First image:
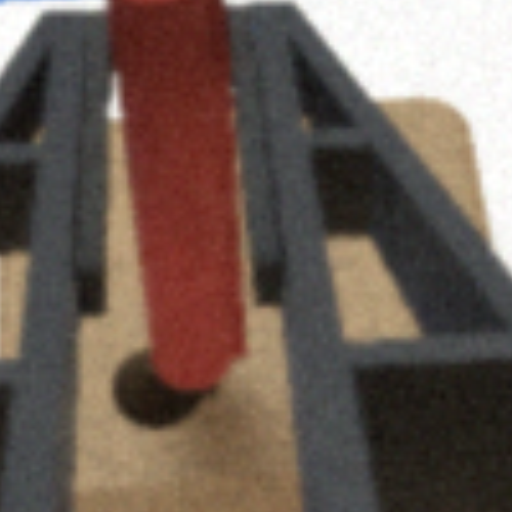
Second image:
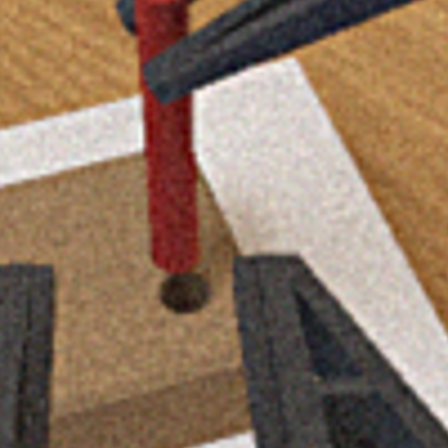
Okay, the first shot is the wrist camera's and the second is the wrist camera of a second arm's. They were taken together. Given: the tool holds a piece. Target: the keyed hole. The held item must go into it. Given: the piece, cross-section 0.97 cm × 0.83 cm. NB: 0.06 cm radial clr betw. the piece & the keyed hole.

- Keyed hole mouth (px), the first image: (157, 387)
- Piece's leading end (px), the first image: (192, 354)
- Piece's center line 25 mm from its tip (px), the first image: (179, 218)
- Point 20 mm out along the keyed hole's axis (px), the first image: (149, 285)
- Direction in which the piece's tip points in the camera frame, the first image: [0.00, 0.64, 0.76]
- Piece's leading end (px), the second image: (175, 256)
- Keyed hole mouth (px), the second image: (185, 292)
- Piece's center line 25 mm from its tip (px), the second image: (170, 154)
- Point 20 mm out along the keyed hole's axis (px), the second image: (181, 212)
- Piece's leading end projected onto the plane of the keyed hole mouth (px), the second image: (176, 277)
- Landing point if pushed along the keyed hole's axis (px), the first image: (194, 381)

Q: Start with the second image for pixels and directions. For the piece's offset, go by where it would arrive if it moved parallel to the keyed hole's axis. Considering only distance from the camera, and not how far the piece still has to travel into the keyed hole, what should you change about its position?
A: Move it closer to the camera

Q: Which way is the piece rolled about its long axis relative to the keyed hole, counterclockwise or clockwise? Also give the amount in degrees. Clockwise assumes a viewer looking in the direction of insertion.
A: 1.6° clockwise

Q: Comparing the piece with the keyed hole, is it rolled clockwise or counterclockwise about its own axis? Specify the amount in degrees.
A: 1.6° clockwise

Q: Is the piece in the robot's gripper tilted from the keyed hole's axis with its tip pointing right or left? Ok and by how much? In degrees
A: 0.2° left
